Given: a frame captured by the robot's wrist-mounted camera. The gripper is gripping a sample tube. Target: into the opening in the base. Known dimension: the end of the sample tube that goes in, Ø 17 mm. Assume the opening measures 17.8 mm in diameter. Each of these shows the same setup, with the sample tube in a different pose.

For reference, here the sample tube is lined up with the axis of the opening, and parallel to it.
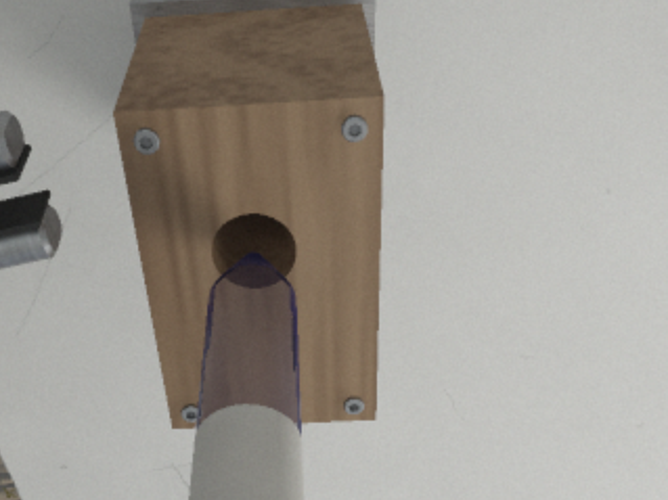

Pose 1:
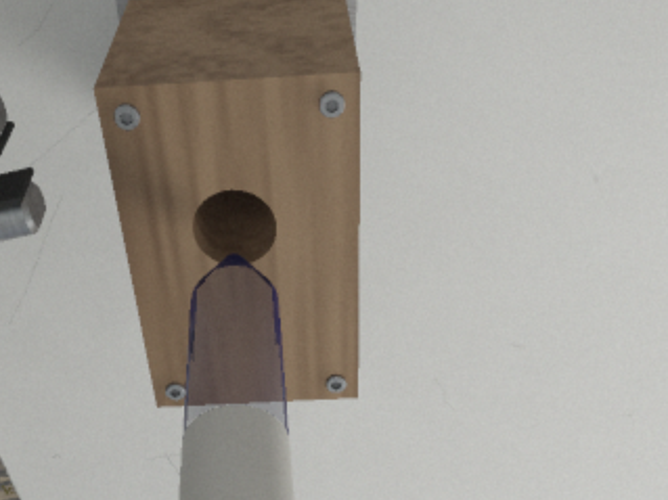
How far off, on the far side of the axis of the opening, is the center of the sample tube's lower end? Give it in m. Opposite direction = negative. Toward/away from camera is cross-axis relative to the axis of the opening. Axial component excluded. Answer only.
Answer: 0.0027

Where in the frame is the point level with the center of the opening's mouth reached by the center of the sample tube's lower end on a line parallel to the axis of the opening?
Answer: (235, 240)

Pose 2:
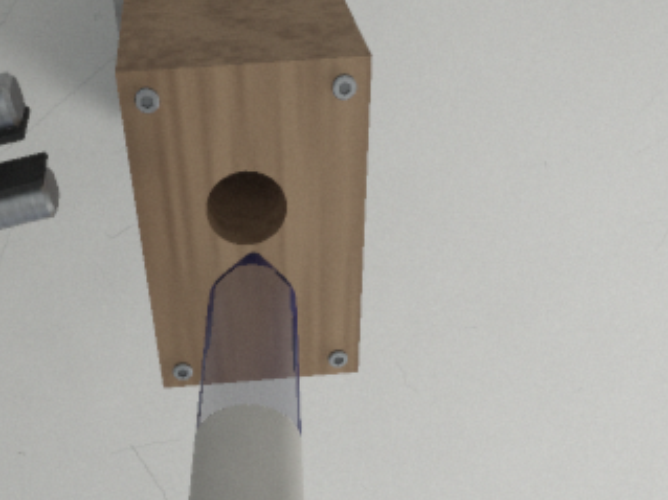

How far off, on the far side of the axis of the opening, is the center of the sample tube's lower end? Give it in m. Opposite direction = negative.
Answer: 0.0022

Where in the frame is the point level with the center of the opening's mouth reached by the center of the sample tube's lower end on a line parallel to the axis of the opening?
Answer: (247, 218)

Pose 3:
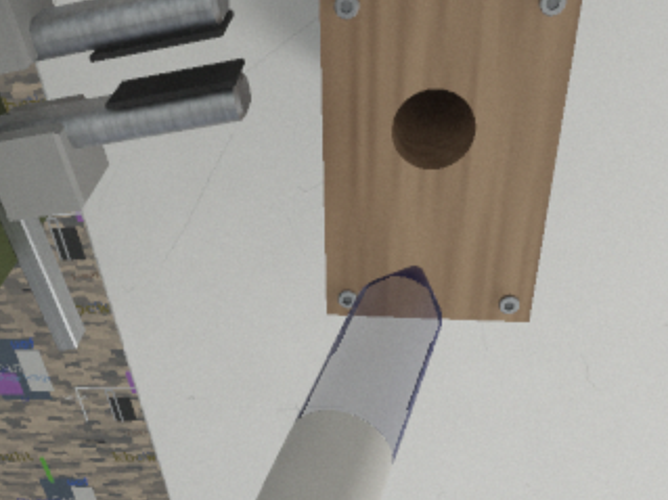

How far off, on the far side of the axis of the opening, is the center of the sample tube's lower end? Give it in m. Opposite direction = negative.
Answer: 0.0169

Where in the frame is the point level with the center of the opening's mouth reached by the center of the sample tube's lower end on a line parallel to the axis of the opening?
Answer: (419, 202)

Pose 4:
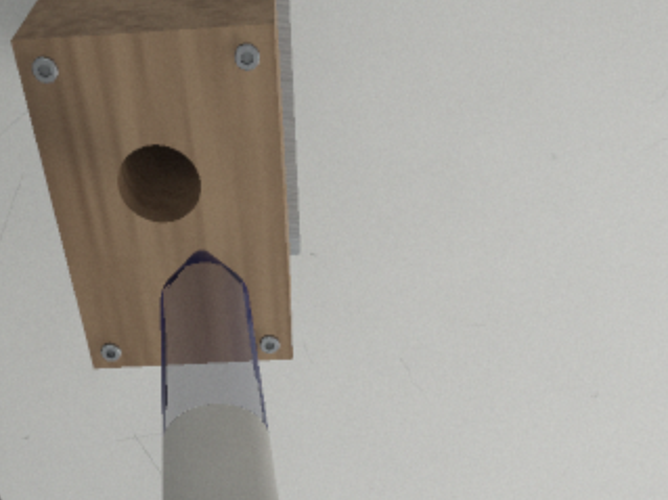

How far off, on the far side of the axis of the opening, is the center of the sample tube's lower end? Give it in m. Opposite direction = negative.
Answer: 0.0054

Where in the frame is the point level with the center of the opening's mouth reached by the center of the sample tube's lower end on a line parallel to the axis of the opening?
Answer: (206, 217)

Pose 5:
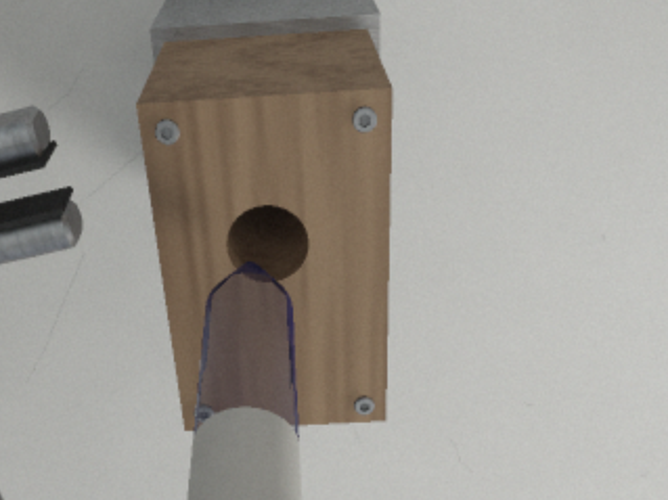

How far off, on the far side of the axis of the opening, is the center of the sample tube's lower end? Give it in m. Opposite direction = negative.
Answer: 0.0013

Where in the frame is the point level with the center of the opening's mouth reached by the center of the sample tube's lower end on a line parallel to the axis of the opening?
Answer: (251, 249)

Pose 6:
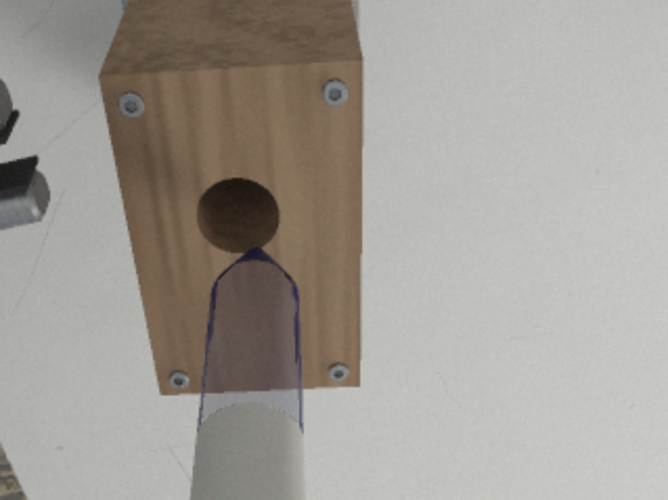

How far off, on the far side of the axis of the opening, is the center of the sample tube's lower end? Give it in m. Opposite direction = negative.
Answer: 0.0022

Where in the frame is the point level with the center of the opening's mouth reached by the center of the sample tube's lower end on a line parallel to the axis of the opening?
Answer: (257, 227)
